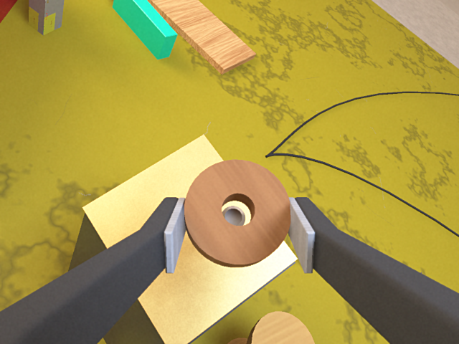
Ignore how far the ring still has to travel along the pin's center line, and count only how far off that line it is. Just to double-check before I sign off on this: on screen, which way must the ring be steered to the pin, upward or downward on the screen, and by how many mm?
Upward, 1.1 mm
